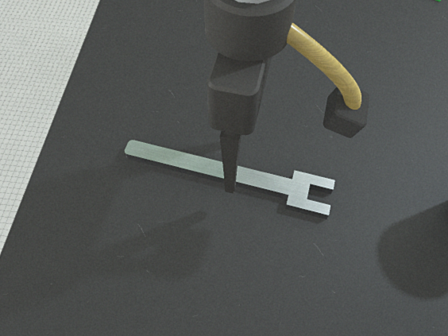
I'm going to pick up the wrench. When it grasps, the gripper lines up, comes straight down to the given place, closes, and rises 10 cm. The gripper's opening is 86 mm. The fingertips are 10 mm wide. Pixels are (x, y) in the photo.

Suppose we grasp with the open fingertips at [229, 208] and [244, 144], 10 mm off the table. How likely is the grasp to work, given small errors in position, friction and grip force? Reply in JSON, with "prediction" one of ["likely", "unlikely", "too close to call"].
{"prediction": "too close to call"}
